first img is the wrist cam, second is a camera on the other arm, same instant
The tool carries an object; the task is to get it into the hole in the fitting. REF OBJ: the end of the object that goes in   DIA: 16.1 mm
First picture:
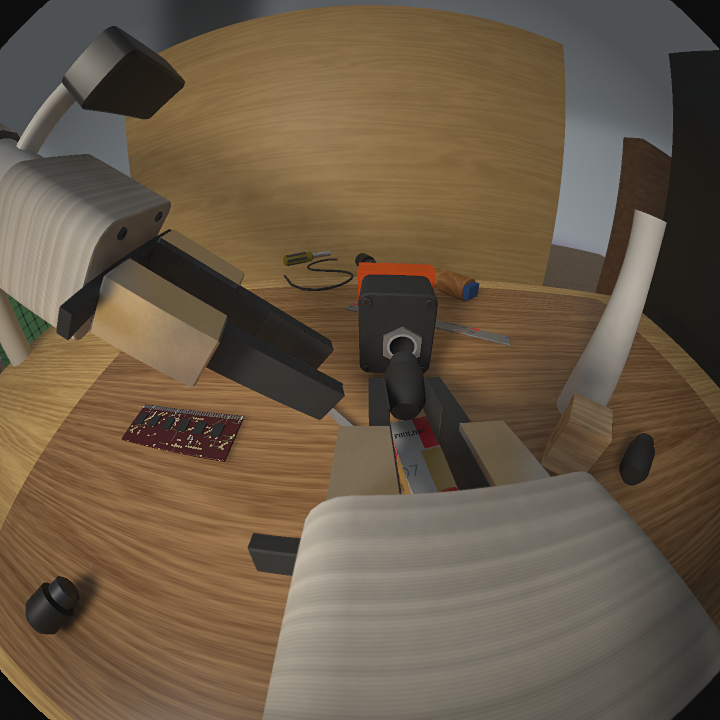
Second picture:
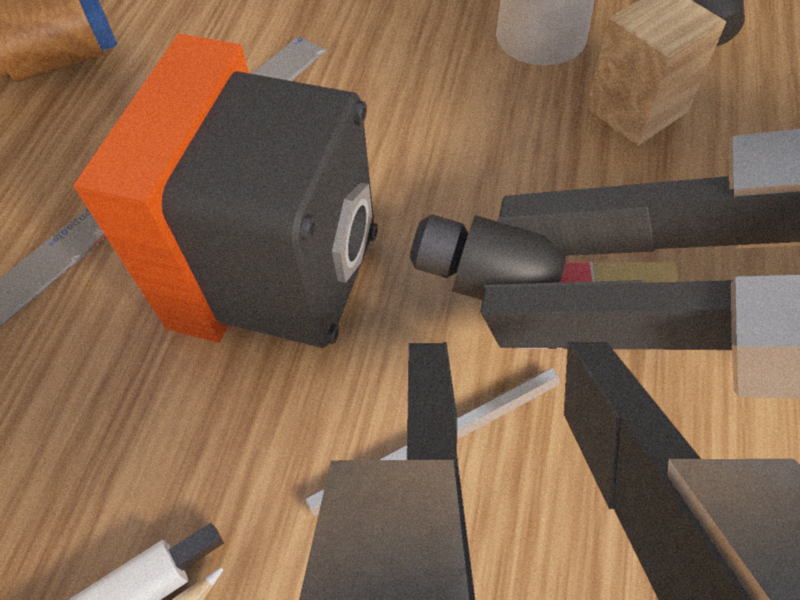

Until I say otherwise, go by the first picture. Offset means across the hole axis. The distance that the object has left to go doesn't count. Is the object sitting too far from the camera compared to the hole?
No
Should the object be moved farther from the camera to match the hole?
Yes
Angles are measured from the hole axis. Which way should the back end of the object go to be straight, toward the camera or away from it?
Toward the camera, by 6°.
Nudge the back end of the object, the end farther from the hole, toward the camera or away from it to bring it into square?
Toward the camera
